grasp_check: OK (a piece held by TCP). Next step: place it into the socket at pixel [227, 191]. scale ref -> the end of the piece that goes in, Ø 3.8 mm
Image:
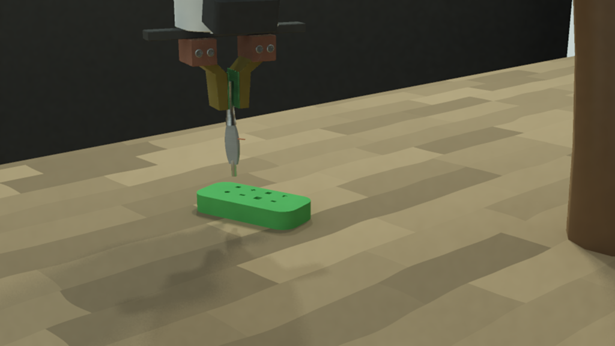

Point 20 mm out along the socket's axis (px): [226, 165]
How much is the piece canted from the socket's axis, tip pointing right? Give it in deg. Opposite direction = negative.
+2
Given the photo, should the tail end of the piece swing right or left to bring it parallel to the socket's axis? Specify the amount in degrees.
Right, 2 deg
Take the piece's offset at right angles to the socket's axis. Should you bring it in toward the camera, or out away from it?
Out away from it
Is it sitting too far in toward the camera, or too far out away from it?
Too far in toward the camera
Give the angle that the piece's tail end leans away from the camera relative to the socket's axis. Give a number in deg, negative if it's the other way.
+1
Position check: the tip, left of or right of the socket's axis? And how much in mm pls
Right, 5 mm
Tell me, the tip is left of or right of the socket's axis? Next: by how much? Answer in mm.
Right, 5 mm
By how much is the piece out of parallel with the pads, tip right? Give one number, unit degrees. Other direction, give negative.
+2
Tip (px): [234, 176]
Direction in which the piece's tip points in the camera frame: [0.04, 0.96, 0.28]
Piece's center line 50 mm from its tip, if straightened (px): [232, 106]
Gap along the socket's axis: 17 mm
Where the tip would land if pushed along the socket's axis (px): [234, 198]
